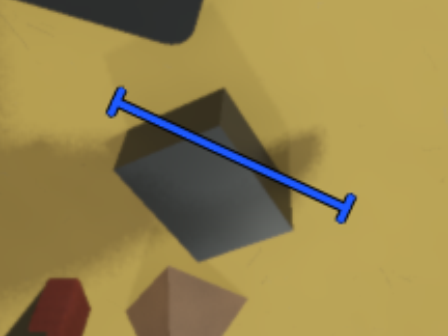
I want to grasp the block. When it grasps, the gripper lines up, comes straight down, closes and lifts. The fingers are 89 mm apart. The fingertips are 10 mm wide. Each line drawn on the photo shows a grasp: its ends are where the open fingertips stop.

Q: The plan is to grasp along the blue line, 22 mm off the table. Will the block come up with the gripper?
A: No
